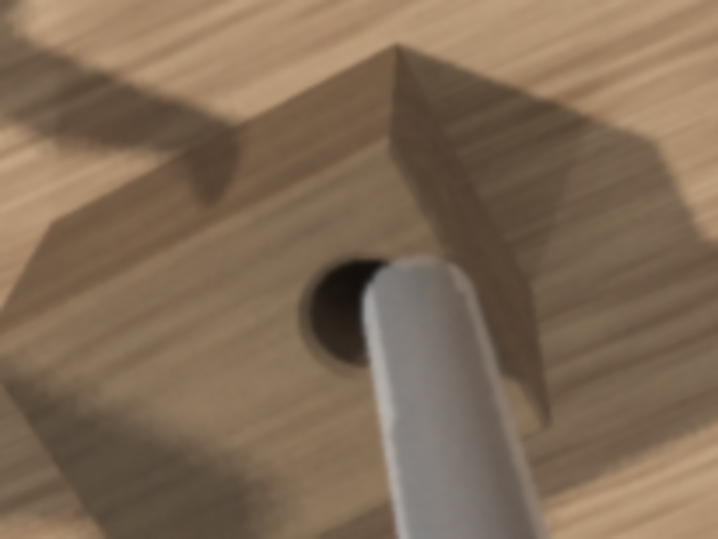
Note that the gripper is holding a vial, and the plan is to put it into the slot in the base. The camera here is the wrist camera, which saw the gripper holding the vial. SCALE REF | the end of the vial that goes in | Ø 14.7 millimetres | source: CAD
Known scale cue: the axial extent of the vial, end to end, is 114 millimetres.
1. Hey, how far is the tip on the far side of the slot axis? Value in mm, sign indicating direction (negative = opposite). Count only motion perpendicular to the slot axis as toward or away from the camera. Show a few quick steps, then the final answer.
Tip at (419, 305), slot at (367, 317)
Gap along the axis ≈ 5.7 mm
Pushed straight in, it lands at (419, 289)
Its miss has a component of 30.5 px nearer to the camera
Scale that way ≈ 6.98 px/mm
Offset = 30.5 / 6.98 = 4.4 mm
=> -4.4

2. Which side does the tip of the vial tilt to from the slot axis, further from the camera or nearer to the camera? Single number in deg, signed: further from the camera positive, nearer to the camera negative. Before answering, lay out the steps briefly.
If it were straight, the vial would be seen about 21° from end-on
It's seen about 23° from end-on
Its back end leans 23 - 21 = 2° further from the camera, so its tip points nearer to the camera
=> -2

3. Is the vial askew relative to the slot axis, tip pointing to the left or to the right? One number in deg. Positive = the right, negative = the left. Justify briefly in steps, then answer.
Tip at (419, 305)
50 mm back along its center line: (461, 488)
If it were straight, that would be at (416, 478)
The difference has a component of 45.7 px to the right
At about 9.49 px/mm, that's 45.7 / 9.49 = 4.8 mm
Its back end leans asin(4.8 / 50) = 6° that way, so its tip points to the left
=> -6
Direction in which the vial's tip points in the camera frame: [-0.10, -0.37, 0.93]
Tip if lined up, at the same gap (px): (366, 333)
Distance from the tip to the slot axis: 8.0 mm
